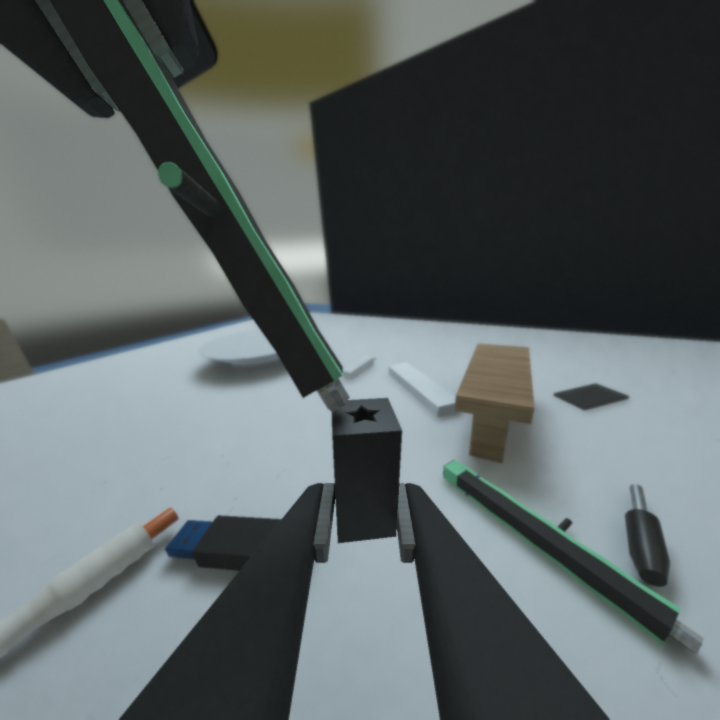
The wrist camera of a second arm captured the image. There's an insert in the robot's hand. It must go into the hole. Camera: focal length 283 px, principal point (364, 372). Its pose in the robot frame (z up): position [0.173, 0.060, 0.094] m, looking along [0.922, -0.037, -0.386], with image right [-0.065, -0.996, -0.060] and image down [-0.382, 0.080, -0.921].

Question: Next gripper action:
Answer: Swing the insert's rear end 29 degrees right and 10 degrees towards the camera, pivoting on its tip. Move the insert 4.2 mm right. Then guide it straight in.
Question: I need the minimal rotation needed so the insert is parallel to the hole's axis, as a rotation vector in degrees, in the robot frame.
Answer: [29, -9, -1]
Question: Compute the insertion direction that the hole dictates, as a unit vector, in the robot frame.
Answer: [-0.01, 0.06, -1.00]
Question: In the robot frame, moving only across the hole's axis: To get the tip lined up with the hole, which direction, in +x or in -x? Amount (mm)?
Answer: -x, 0.5 mm
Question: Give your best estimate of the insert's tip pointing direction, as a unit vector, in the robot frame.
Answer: [-0.16, -0.43, -0.89]
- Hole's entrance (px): (363, 414)
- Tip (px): (339, 405)
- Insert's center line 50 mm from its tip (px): (155, 107)
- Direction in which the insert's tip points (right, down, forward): [0.49, 0.85, 0.21]
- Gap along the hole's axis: 1.6 mm
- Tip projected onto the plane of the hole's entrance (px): (339, 413)
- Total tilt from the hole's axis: 30 degrees
